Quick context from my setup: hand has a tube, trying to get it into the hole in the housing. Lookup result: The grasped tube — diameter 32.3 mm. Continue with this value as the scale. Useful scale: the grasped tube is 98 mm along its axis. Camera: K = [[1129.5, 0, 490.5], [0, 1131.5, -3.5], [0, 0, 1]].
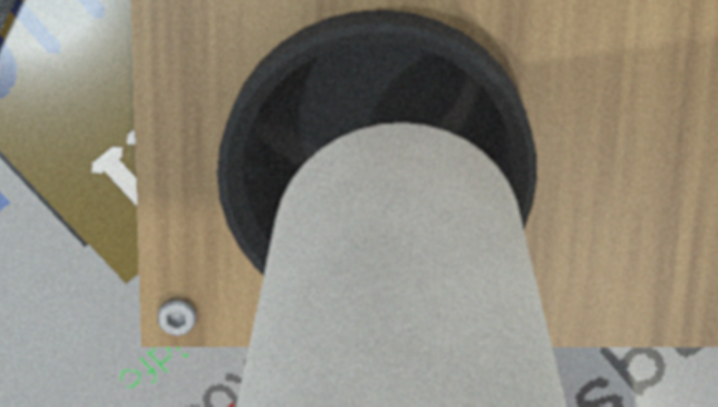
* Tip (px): (399, 238)
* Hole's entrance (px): (379, 176)
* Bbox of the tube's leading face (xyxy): [276, 124, 520, 346]
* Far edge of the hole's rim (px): (378, 298)
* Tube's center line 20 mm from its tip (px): (400, 320)
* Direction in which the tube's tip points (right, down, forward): [-0.09, -0.26, 0.96]
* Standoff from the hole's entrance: 8 mm
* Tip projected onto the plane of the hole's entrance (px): (398, 210)

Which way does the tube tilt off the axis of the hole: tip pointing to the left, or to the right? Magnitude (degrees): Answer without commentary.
0.2° left

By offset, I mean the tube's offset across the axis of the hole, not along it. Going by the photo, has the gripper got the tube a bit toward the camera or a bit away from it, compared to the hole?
A bit away from the camera, 5 mm.

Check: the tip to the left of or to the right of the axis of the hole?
Right

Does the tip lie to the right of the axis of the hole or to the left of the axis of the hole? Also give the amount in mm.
3 mm right
